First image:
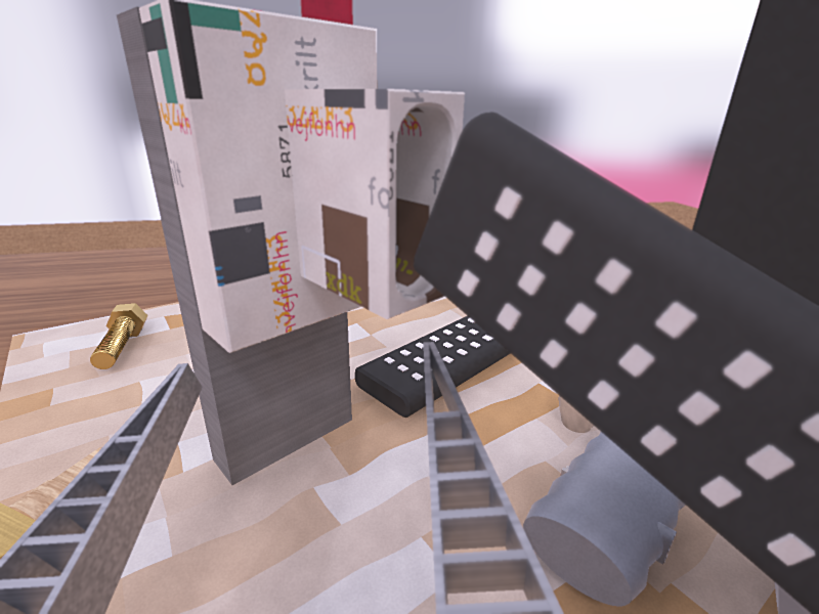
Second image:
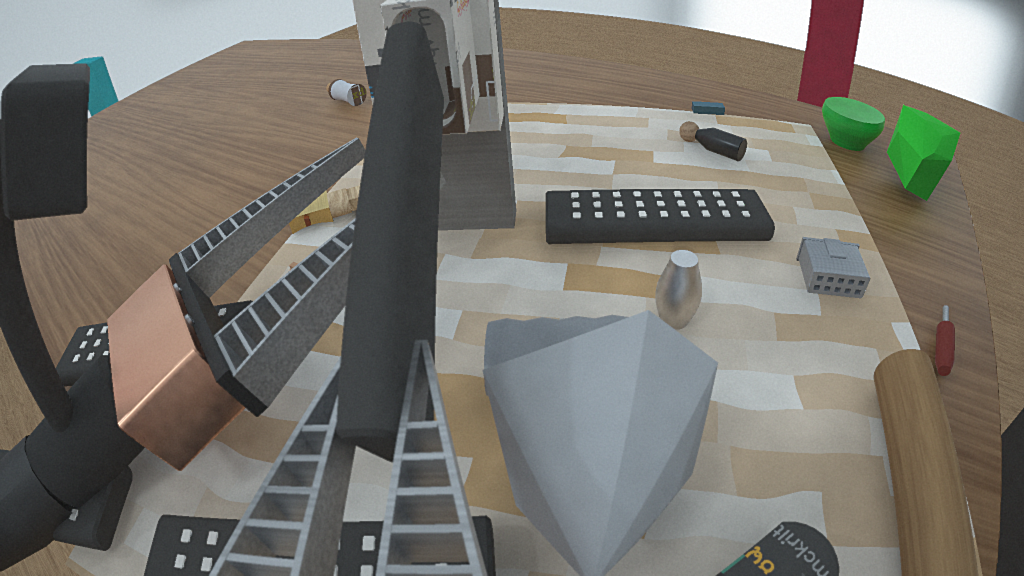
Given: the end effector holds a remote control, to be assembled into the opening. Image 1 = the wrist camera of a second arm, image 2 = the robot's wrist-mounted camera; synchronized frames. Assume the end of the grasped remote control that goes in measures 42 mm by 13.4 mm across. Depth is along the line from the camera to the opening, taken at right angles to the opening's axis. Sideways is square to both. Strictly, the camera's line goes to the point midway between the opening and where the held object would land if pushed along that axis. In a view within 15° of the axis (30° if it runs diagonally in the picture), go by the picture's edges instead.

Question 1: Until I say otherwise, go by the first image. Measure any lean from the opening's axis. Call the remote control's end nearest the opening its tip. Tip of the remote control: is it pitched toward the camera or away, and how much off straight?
Toward, 11°

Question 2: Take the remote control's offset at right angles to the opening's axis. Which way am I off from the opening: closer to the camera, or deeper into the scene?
Closer to the camera.

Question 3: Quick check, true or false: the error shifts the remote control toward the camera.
True

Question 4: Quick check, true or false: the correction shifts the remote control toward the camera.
False

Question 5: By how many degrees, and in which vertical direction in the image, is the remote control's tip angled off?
21° up

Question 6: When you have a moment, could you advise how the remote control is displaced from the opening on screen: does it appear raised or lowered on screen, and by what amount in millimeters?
Raised, 4 mm
